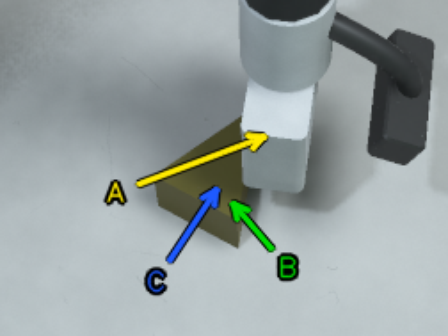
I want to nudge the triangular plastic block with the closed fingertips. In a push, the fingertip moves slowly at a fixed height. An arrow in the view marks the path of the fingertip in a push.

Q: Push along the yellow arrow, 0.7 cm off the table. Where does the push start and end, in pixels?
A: From (139, 184) to (263, 136)

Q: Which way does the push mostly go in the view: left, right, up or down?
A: right

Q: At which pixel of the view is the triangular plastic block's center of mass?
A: (217, 181)

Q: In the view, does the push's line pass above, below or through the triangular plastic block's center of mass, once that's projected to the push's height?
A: Above it

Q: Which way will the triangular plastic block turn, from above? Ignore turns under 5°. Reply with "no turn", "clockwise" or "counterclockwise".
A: clockwise
